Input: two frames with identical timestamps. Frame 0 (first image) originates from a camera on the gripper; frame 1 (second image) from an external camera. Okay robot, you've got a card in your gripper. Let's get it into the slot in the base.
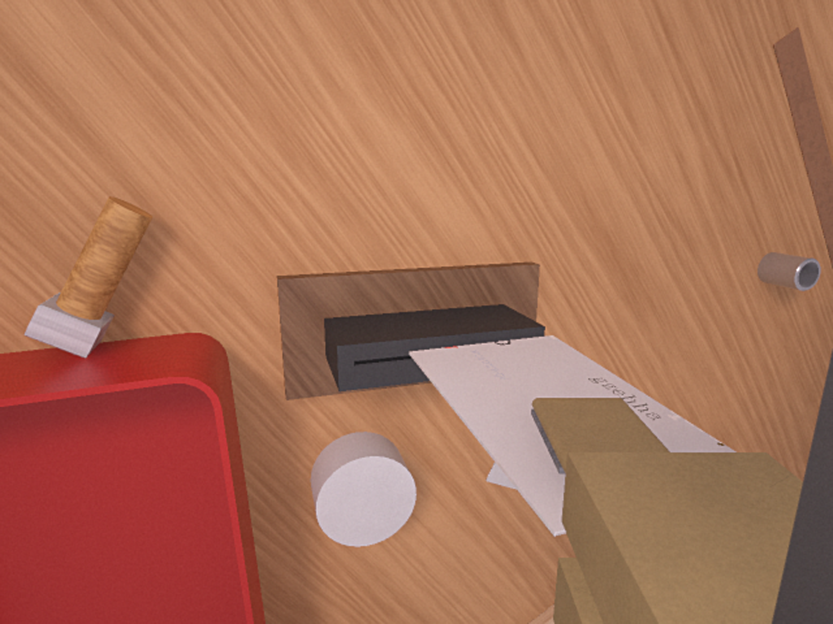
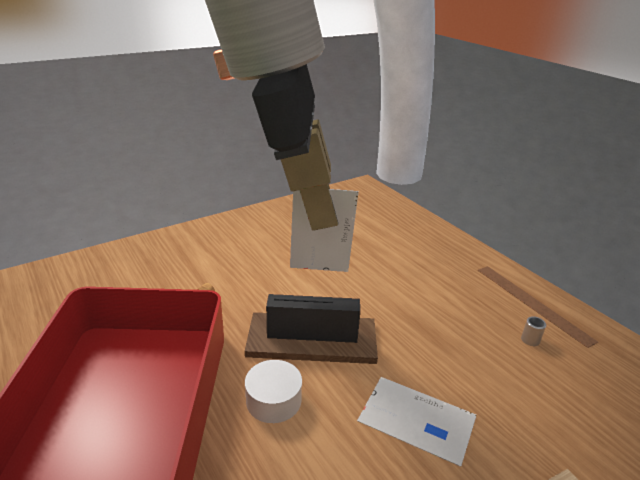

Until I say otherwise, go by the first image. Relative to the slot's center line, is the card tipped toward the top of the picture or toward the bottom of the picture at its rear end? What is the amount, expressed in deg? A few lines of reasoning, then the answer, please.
Leading end at [484, 344]
30 mm back along its center line: [528, 381]
If it were straight, that would be at [526, 376]
The difference has a component of 6.1 px toward the bottom of the picture
At about 3.2 px/mm, that's 6.1 / 3.2 = 1.9 mm
Its rear end leans asin(1.9 / 30) = 4° that way, so its leading end points toward the top of the picture
Final answer: 4° down

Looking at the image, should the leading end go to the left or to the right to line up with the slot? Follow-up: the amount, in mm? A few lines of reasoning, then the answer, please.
Leading end at [484, 344], slot at [424, 356]
Gap along the axis ≈ 27.3 mm
Pushed straight in, it lands at [455, 322]
Its miss has a component of 31.0 px to the right
Scale that way ≈ 2.43 px/mm
Offset = 31.0 / 2.43 = 12.8 mm
Final answer: 12.8 mm left

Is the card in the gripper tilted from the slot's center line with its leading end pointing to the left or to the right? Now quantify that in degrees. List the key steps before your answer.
Leading end at [484, 344]
30 mm back along its center line: [528, 381]
If it were straight, that would be at [526, 376]
The difference has a component of 2.9 px to the right
At about 3.11 px/mm, that's 2.9 / 3.11 = 0.9 mm
Its rear end leans asin(0.9 / 30) = 2° that way, so its leading end points to the left
Final answer: 2° left

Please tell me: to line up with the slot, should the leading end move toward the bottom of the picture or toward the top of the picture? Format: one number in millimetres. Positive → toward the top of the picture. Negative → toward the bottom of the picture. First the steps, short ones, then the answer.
Leading end at [484, 344], slot at [424, 356]
Gap along the axis ≈ 27.3 mm
Pushed straight in, it lands at [455, 322]
Its miss has a component of 31.1 px toward the top of the picture
Scale that way ≈ 2.43 px/mm
Offset = 31.1 / 2.43 = 12.8 mm
Final answer: -12.8
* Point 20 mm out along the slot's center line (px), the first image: [441, 375]
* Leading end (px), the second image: [319, 269]
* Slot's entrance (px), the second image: [303, 300]
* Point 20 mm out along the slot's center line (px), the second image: [304, 283]
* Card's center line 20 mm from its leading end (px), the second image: [320, 252]
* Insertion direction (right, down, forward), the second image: [-0.04, 0.85, 0.53]
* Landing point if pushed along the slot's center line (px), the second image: [317, 293]

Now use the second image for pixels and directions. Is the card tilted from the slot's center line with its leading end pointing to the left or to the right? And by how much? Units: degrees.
2° left

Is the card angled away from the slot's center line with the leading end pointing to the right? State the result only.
No
